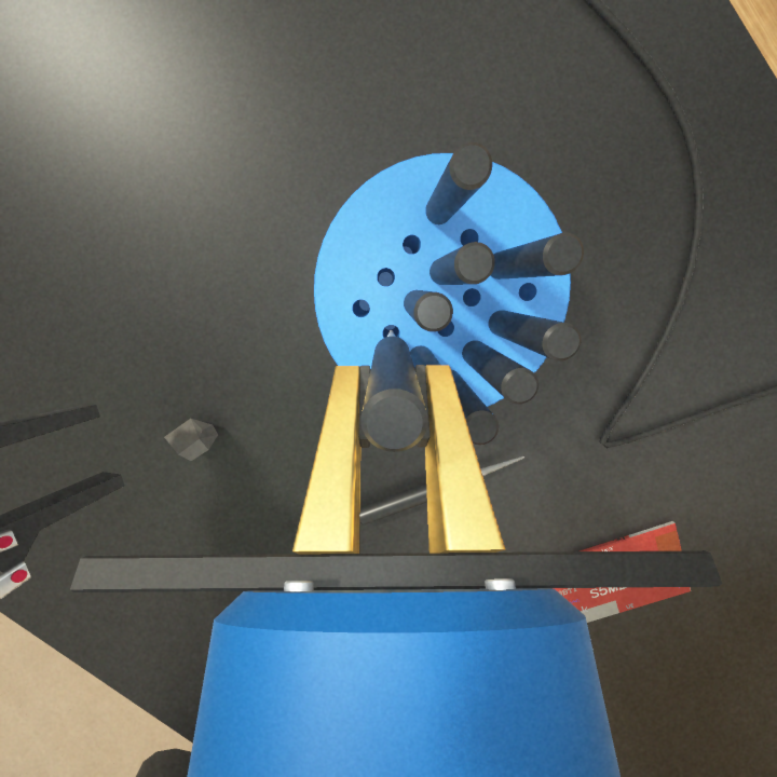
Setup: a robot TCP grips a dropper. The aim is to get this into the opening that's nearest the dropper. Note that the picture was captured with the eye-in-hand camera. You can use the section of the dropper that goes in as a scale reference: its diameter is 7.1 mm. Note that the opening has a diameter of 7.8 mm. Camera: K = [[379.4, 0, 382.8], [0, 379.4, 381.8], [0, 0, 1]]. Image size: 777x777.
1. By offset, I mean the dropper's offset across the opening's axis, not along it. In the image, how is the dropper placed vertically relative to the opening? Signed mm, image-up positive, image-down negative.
+0.7 mm
